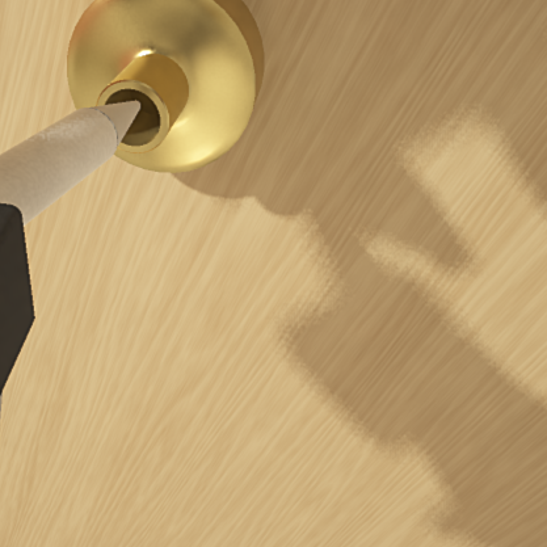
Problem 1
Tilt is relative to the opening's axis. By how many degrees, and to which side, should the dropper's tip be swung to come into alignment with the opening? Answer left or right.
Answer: 7 degrees, left
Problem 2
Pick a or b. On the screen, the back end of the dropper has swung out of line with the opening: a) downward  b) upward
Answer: b
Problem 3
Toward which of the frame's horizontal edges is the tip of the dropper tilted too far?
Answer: Toward the bottom edge
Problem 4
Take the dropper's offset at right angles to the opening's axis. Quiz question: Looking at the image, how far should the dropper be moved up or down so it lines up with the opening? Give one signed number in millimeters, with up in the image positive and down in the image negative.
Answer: -4.5 mm
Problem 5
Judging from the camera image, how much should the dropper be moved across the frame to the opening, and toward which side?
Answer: 2.4 mm toward the left
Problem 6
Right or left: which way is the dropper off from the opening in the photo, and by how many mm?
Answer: Right, 2.4 mm
